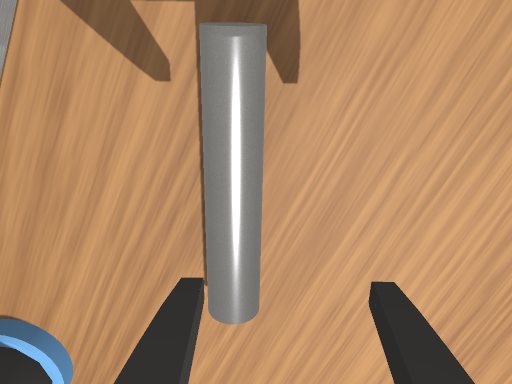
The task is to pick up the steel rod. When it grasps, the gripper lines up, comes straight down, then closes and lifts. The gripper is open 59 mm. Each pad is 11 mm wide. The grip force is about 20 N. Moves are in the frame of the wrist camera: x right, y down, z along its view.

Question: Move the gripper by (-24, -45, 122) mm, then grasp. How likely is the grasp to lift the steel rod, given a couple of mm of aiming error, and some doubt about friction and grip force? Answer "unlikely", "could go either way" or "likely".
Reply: likely

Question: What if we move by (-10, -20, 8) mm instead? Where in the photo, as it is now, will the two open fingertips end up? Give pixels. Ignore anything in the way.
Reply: (179, 229) and (337, 232)

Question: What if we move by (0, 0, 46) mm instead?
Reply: (215, 265) and (343, 268)
